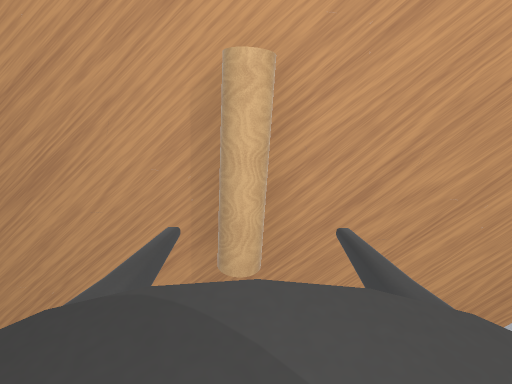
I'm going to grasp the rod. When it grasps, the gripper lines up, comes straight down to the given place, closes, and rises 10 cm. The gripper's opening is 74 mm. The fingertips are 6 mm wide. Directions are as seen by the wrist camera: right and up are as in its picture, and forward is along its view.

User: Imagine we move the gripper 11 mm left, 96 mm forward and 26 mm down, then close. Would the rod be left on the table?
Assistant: No
